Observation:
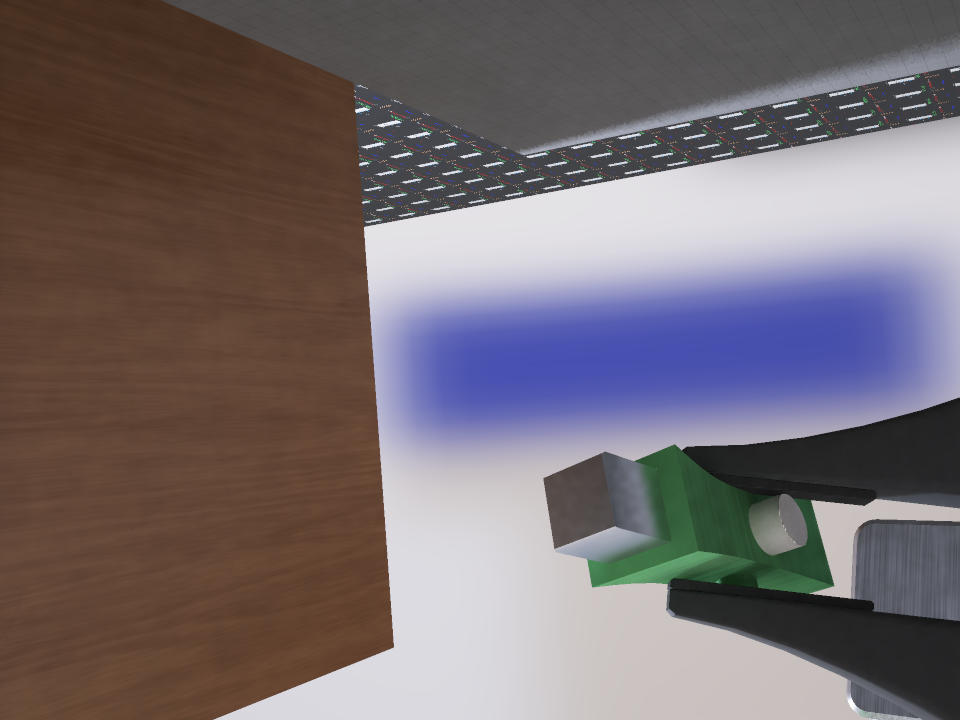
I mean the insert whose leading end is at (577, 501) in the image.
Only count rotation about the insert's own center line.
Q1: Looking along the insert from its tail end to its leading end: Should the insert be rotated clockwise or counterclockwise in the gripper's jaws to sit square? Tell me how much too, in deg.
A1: 18° counterclockwise

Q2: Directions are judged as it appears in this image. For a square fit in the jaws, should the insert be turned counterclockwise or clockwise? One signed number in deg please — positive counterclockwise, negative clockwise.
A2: -18

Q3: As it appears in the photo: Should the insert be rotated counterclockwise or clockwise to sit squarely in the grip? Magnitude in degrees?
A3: 18° clockwise

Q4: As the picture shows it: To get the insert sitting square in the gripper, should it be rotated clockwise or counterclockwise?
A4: clockwise
